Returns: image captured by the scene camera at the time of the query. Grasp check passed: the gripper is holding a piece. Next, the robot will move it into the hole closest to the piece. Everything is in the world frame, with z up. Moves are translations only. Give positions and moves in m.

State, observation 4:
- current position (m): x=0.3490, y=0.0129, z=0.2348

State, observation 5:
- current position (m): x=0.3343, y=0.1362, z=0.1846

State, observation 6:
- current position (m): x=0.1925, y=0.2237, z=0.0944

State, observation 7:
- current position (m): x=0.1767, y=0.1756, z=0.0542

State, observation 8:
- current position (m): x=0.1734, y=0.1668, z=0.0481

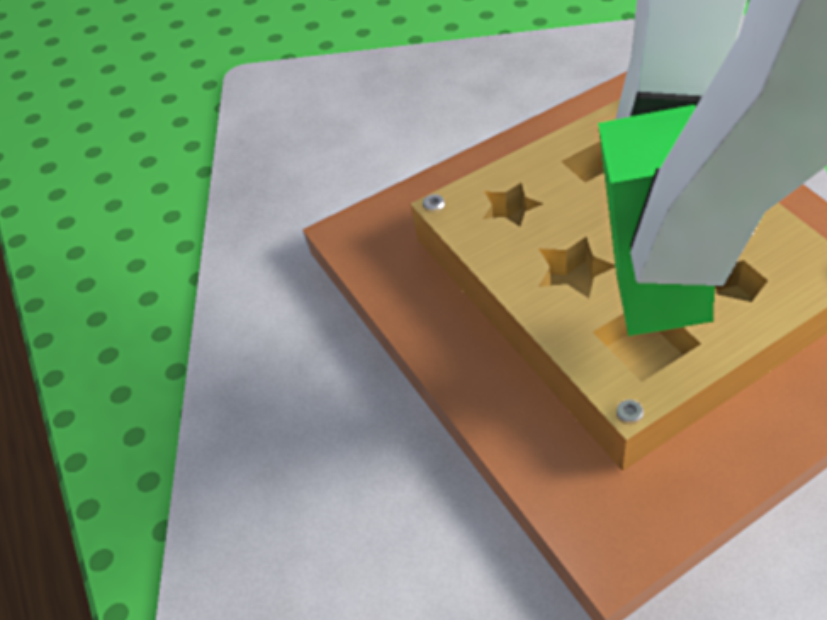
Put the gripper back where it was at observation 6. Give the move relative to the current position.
x=0.0191, y=0.0569, z=0.0463

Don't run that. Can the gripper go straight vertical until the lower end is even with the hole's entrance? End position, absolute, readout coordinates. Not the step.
x=0.1734, y=0.1668, z=0.0268

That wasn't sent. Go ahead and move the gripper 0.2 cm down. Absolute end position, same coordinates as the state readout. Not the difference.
x=0.1734, y=0.1668, z=0.0461
